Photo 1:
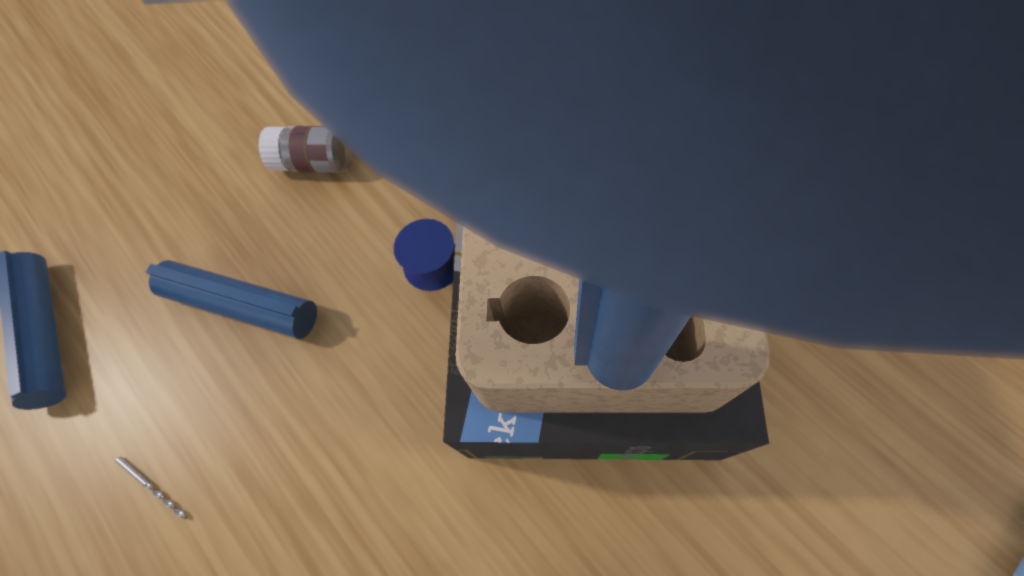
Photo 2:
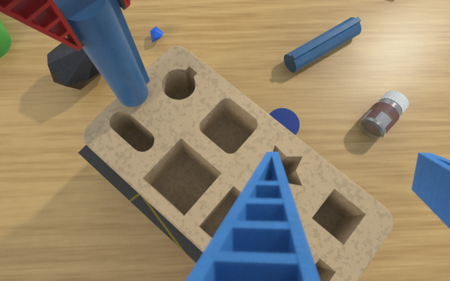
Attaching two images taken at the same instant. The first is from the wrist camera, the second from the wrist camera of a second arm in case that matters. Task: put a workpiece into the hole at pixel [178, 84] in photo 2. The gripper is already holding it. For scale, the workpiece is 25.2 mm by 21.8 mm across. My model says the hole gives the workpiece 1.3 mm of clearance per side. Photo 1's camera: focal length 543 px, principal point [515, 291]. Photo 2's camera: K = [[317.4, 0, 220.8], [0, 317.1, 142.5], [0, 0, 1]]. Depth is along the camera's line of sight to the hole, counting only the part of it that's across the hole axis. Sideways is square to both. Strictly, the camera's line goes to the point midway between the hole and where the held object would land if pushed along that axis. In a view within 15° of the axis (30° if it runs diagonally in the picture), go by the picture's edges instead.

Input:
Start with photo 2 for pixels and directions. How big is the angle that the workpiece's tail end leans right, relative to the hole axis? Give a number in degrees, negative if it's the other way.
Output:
0.0
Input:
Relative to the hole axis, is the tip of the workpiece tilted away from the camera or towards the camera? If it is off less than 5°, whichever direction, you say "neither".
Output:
neither
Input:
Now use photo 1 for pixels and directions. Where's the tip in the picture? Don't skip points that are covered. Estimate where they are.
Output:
[620, 355]
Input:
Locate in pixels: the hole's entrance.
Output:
[533, 309]
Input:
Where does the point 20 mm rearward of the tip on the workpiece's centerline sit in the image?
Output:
[628, 336]
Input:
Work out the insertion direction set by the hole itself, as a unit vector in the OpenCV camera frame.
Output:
[0.07, 0.38, 0.92]
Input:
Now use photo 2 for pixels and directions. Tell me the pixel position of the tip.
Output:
[132, 92]
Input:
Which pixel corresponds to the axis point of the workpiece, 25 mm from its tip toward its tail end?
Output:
[123, 75]
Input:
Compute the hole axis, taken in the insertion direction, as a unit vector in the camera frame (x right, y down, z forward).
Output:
[-0.03, 0.27, 0.96]
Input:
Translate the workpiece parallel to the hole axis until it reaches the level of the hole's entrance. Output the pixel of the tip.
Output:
[134, 95]
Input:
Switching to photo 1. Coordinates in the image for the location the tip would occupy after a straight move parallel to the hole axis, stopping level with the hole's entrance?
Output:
[619, 359]
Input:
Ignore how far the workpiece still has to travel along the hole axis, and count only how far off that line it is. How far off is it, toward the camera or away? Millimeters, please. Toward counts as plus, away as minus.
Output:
+14.4 mm
